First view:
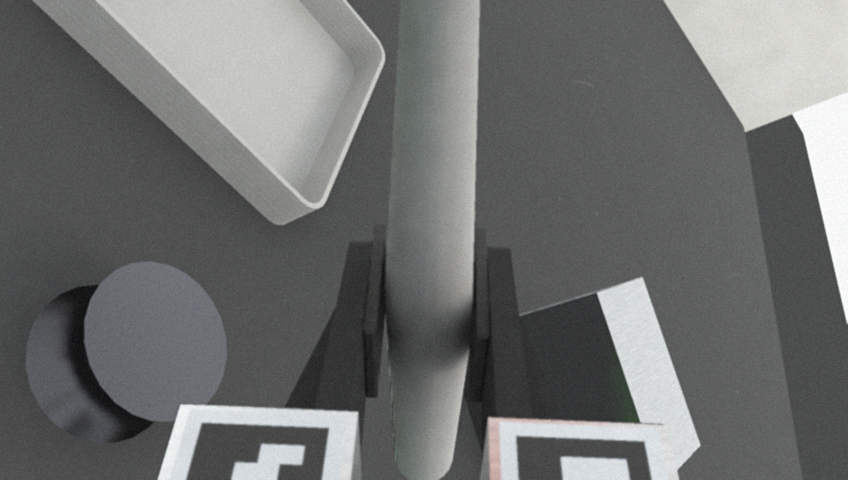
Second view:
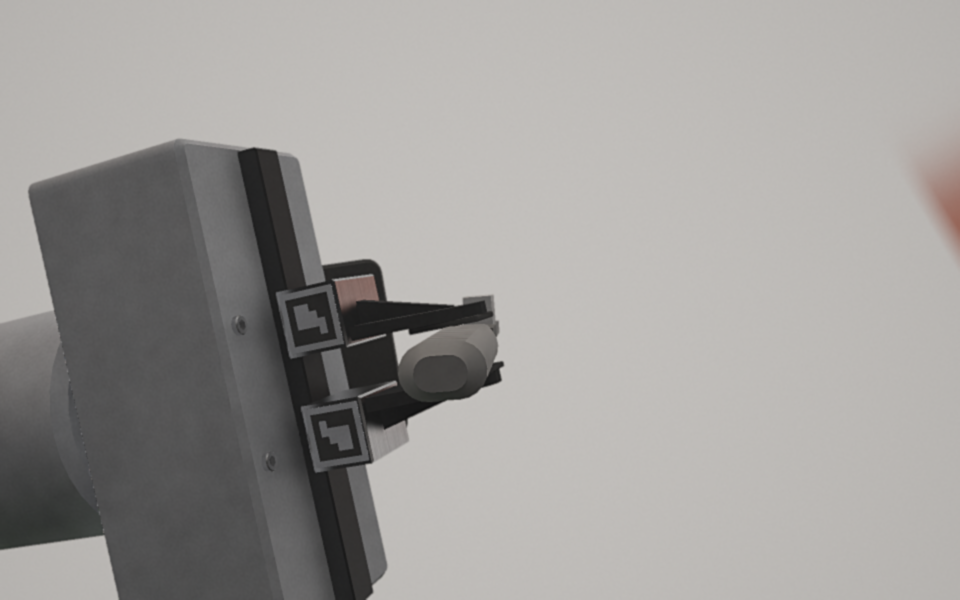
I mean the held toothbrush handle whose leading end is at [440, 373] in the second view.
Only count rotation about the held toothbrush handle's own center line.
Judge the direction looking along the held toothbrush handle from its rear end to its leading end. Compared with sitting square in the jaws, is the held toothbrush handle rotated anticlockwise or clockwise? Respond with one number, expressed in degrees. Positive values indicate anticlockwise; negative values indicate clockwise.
8
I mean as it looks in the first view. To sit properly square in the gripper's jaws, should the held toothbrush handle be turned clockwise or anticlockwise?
clockwise
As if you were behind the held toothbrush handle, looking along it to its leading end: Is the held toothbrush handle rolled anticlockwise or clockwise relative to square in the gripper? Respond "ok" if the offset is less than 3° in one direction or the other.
anticlockwise
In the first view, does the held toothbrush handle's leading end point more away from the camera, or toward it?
away
